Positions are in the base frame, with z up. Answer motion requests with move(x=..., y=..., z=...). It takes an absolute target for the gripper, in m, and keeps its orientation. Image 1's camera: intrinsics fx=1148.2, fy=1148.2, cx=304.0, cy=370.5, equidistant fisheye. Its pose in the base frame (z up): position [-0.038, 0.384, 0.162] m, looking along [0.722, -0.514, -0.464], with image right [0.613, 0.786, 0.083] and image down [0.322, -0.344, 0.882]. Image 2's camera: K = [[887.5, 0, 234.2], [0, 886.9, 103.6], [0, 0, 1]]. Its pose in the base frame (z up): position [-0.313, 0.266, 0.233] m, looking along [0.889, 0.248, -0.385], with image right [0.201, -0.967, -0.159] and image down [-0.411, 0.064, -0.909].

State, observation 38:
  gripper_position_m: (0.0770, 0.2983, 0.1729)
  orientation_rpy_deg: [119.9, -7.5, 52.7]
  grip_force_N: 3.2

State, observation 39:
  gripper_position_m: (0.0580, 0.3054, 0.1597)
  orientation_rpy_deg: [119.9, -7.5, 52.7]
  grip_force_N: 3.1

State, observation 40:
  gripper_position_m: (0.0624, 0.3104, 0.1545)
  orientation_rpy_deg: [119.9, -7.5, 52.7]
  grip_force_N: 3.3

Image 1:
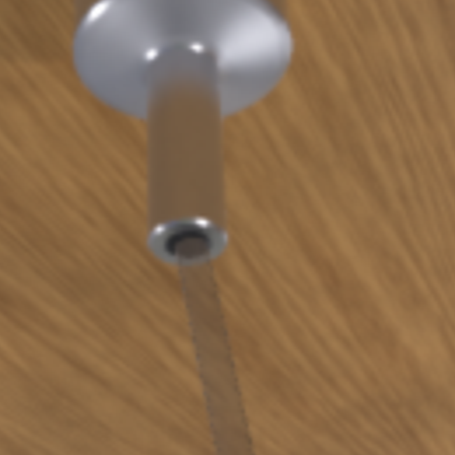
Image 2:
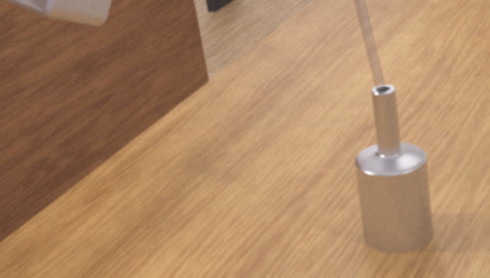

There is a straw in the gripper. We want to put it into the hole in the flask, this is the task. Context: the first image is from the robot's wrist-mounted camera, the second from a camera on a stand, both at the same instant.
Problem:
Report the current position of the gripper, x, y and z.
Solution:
(0.0624, 0.3104, 0.1545)
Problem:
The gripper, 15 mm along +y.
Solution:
move(x=0.0624, y=0.3254, z=0.1545)
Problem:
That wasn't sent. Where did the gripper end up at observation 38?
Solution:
(0.0770, 0.2983, 0.1729)
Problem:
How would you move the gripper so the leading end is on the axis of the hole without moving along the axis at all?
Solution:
move(x=0.0630, y=0.3093, z=0.1545)
